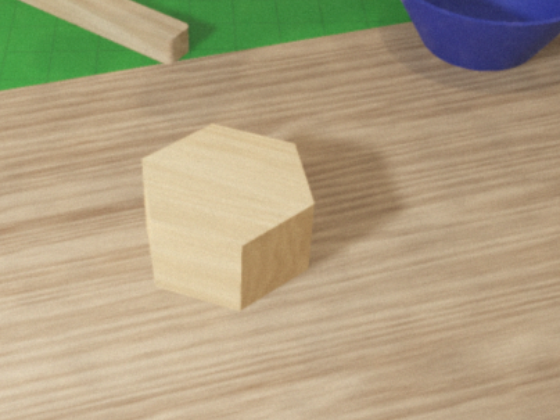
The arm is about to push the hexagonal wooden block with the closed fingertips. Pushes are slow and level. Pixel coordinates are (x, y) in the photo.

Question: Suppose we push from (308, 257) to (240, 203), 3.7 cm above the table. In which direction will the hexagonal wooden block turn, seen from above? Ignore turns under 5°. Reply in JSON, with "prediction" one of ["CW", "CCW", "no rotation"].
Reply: {"prediction": "no rotation"}
